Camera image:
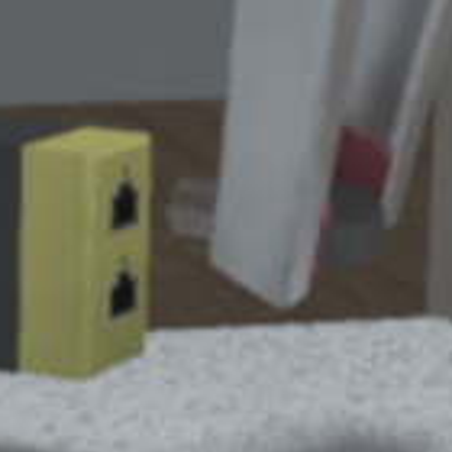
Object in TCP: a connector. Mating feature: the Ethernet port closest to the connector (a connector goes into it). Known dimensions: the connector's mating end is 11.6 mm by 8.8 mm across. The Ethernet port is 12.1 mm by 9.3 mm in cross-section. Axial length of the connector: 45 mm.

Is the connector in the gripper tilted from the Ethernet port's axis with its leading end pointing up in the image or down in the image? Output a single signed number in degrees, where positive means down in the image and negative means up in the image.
-0.5
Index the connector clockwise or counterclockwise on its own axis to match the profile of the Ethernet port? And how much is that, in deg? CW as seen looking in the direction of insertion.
Can't tell exactly from this view: somewhere between 24.0° clockwise and 5.0° counterclockwise. I'd look again from closer, or from another side.
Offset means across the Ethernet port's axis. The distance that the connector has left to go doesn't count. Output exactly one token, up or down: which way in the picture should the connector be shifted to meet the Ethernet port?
down
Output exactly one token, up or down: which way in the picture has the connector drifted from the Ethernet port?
up
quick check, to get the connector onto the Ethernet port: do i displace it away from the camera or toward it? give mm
toward the camera, 4.3 mm
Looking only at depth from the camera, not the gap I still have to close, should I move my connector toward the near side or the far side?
Toward the near side.
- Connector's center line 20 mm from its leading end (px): [265, 217]
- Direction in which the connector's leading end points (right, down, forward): [-0.86, -0.12, 0.49]
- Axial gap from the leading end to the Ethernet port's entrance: 11.0 mm
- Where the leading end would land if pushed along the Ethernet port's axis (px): [134, 201]
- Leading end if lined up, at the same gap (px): [170, 215]
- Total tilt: 1.6°
